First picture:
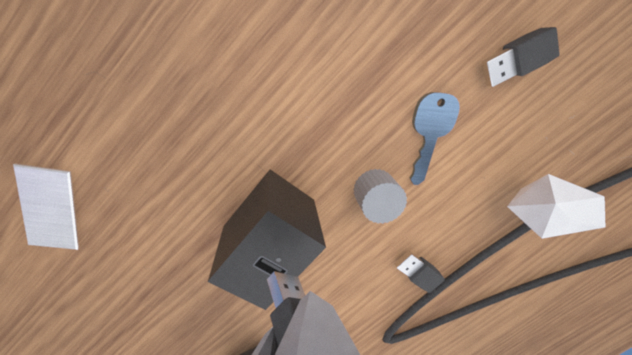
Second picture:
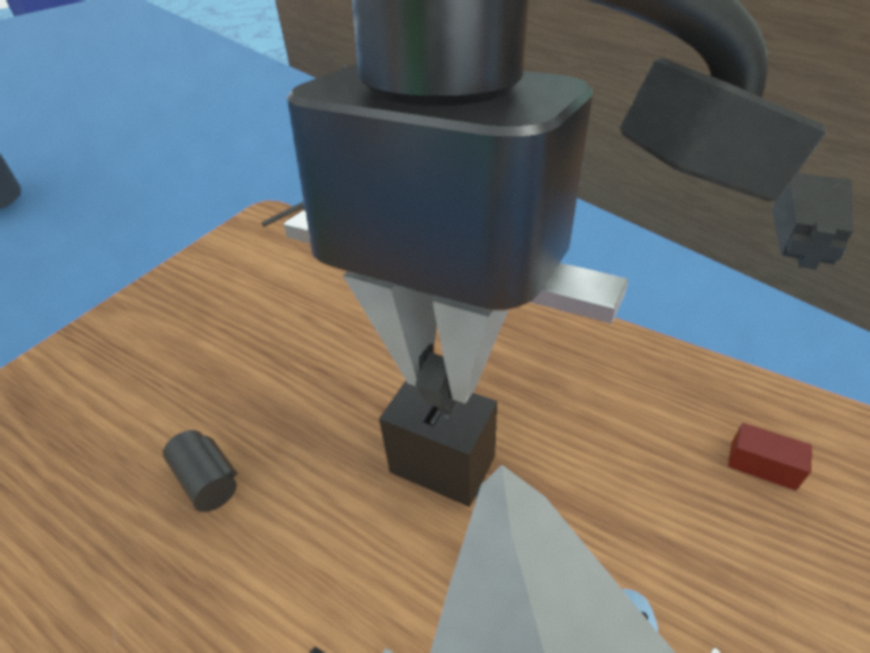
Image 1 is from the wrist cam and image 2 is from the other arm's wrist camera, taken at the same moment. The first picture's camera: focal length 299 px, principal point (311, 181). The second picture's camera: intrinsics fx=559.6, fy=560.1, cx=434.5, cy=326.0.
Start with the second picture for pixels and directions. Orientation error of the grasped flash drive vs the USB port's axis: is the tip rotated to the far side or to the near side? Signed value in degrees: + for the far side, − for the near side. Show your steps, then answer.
Tip at (450, 400)
20 mm back along its center line: (439, 381)
If it were straight, that would be at (449, 366)
The difference has a component of 12.4 px to the near side
At about 2.07 px/mm, that's 12.4 / 2.07 = 6.0 mm
Its back end leans asin(6.0 / 20) = 17° that way, so its tip points to the far side
=> 17
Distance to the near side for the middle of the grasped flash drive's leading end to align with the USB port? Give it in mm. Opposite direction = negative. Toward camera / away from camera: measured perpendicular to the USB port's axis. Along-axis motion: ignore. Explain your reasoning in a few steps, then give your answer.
The second picture: tip at (450, 400), USB port at (435, 413)
The first picture: tip at (282, 277), USB port at (270, 268)
Let g be the gap along the axis, d the offset away from the second picture's camera, and s the offset to the right in the second picture
s ≈ 6.7 mm
In the second picture it looks 4.5 mm out along the axis: 0.61 g + 0.8 d - 0.02 s = 4.5
In the first picture it looks 4.5 mm across the axis (right is positive): -0.99 d + 0.11 s = 4.5
Solving: g = 12.6 mm, d = -3.8 mm
=> -3.8
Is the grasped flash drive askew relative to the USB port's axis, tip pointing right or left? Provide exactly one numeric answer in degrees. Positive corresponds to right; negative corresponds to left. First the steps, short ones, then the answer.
Tip at (450, 400)
20 mm back along its center line: (439, 381)
If it were straight, that would be at (449, 366)
The difference has a component of 10.6 px left
At about 2.74 px/mm, that's 10.6 / 2.74 = 3.9 mm
Its back end leans asin(3.9 / 20) = 11° that way, so its tip points right
=> 11
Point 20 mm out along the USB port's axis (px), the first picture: (269, 307)
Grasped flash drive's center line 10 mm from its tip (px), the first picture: (291, 302)
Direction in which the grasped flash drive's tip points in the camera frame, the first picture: [-0.36, -0.60, 0.72]
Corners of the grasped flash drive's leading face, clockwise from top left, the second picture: (451, 385), (461, 388), (449, 416), (439, 412)
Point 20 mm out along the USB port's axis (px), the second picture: (432, 381)
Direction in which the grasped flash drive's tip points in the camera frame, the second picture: [0.23, 0.45, 0.86]
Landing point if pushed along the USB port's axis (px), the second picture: (451, 419)
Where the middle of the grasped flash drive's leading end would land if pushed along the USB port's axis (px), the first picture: (282, 255)
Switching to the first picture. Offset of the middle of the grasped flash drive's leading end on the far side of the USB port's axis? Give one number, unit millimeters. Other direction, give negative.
-6.1
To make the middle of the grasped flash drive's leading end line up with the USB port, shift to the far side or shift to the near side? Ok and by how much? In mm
6.1 mm to the far side
